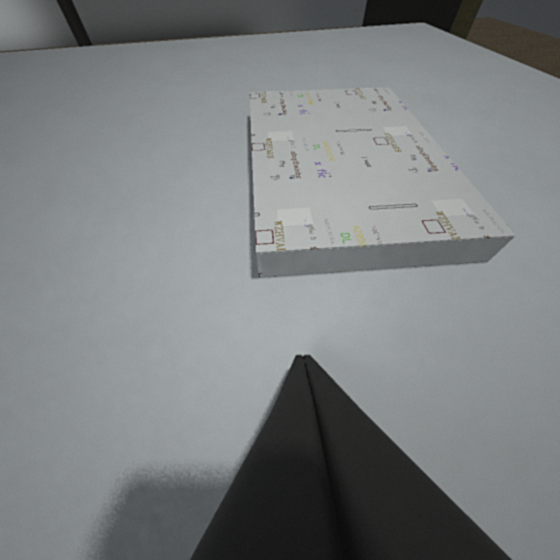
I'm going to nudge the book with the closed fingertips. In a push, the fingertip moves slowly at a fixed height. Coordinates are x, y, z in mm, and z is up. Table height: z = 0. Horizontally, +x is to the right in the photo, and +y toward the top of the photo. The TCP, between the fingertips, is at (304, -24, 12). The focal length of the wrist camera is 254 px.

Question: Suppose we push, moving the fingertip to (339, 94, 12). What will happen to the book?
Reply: It slides along with almost no turn.

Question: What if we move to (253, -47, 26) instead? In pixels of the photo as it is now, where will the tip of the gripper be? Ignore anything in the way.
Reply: (156, 421)
